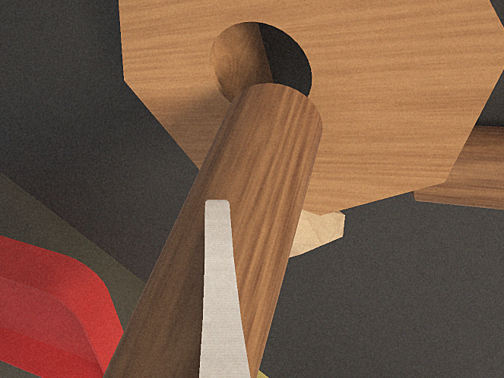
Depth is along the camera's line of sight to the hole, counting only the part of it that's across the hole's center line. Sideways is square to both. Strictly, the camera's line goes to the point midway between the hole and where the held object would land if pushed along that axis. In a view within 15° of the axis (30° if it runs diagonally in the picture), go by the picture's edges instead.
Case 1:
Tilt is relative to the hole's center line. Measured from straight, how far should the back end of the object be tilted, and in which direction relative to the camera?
4°, away from the camera
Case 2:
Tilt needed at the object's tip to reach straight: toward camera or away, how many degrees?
Toward, 4°
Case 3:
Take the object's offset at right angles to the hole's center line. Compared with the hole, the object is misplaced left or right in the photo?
Right
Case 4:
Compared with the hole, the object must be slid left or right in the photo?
Left
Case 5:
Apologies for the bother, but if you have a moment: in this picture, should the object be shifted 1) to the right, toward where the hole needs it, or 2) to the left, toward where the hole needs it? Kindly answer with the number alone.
2
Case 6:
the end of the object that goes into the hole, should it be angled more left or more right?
right
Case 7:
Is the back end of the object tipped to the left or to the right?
right
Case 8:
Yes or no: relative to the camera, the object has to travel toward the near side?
Yes
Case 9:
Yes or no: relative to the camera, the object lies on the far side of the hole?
Yes
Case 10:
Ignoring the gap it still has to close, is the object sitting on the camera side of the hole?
No
